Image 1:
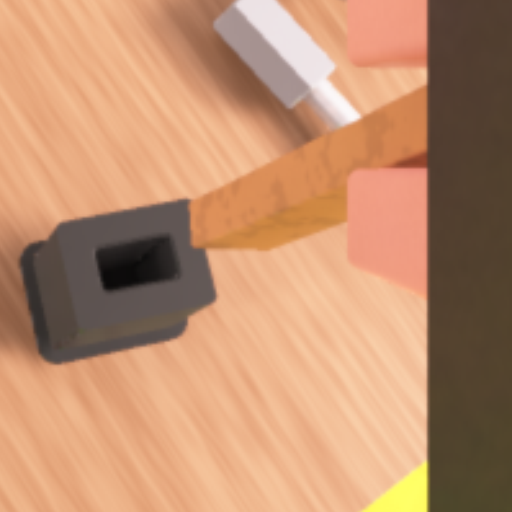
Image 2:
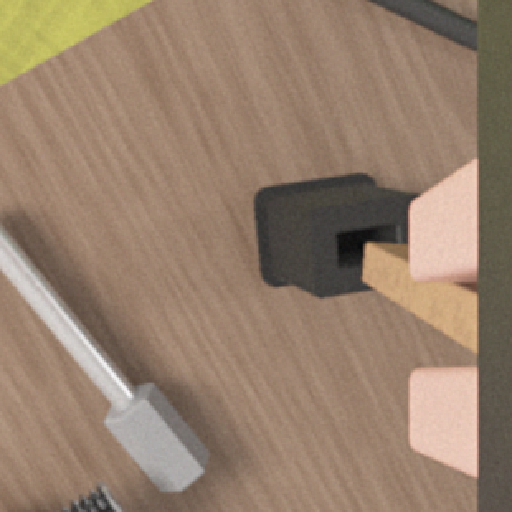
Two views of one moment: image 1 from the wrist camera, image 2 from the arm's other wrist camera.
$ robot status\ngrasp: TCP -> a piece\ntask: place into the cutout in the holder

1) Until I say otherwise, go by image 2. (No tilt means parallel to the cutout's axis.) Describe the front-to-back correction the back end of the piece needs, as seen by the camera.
Leaning away from the camera

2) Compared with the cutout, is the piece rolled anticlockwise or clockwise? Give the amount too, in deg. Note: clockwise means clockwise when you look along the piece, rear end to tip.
clockwise, 10°

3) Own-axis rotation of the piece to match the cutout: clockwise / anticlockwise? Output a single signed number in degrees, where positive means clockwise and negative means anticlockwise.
-10

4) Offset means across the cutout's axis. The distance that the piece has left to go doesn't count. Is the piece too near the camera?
Yes

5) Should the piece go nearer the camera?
No
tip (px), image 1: [231, 225]
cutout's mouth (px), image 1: [137, 262]
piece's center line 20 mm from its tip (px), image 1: [317, 188]
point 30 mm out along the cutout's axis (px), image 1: [192, 215]
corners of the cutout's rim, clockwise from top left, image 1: [94, 249], [169, 234], [179, 276], [104, 291]
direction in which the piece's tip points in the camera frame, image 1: [-0.36, 0.23, 0.90]
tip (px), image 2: [400, 264]
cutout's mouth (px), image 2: [368, 246]
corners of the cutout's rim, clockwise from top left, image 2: [336, 233], [397, 223], [399, 258], [339, 268]
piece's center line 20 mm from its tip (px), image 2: [439, 283]
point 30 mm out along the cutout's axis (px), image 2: [451, 272]
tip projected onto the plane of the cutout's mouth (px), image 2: [336, 243]
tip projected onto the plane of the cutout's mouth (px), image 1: [178, 264]
